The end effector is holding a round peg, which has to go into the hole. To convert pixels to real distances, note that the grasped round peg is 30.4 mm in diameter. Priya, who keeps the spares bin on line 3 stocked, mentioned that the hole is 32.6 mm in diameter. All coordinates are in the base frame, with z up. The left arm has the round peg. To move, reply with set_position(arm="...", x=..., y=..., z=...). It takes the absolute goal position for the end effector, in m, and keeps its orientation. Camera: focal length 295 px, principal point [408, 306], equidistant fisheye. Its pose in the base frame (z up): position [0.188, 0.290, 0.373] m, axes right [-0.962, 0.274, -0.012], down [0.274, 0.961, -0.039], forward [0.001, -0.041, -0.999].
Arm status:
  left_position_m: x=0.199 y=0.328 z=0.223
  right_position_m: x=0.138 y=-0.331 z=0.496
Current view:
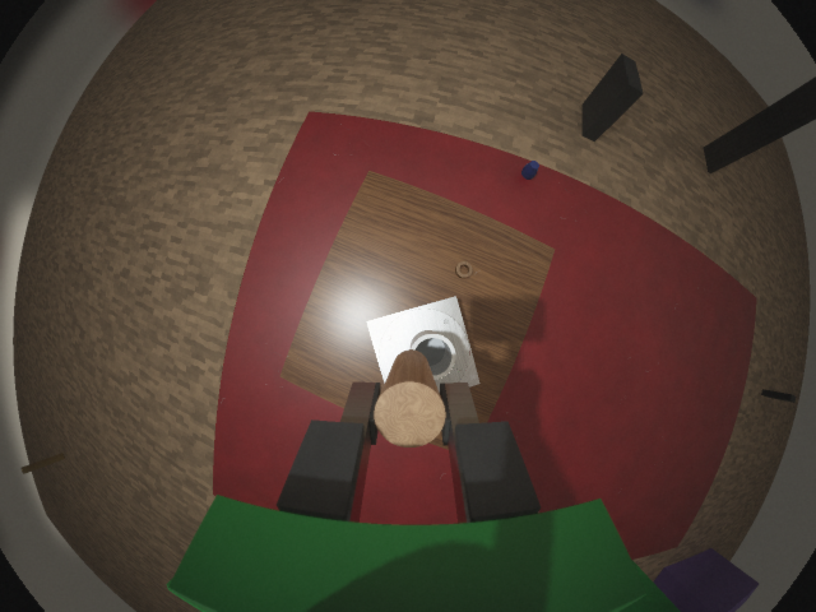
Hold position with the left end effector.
set_position(arm="left", x=0.199, y=0.328, z=0.223)
